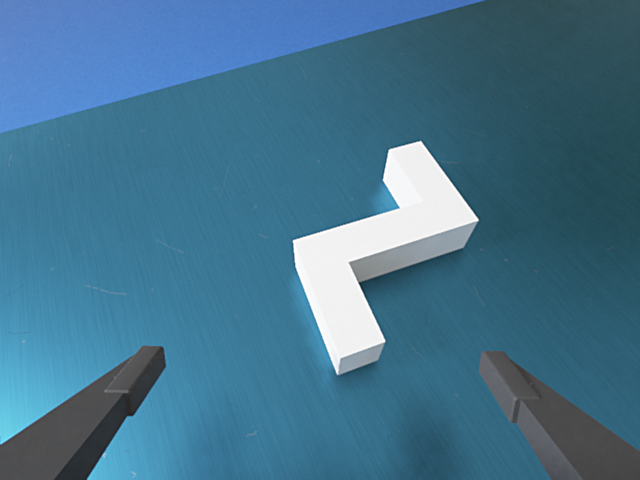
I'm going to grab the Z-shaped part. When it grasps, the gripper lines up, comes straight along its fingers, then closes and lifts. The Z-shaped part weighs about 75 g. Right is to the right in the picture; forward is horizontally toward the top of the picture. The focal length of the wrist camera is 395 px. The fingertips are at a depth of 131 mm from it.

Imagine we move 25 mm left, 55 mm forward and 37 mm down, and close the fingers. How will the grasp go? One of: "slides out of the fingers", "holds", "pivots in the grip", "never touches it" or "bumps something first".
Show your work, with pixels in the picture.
Open fingertips: (162, 268) and (376, 271)
Their height above the table: 14 mm
Way in: clear.
The fingers overlap it by 20 mm from their tips.
Width at the pads: 19 mm
Once gripped, the pads press on it head-on.
Weight: about 75 g
Center of mass: (384, 244)
The pads can hold that.
Answer: holds

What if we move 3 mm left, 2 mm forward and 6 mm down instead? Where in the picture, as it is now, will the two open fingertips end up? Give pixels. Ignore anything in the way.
(164, 356) and (465, 361)

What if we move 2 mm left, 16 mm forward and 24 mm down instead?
(188, 336) and (445, 340)

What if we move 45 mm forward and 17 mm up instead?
(176, 217) and (467, 221)

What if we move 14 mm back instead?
(156, 399) and (489, 405)

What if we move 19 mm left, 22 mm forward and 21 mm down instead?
(146, 320) and (402, 324)

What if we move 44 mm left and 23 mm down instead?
(69, 375) and (342, 379)
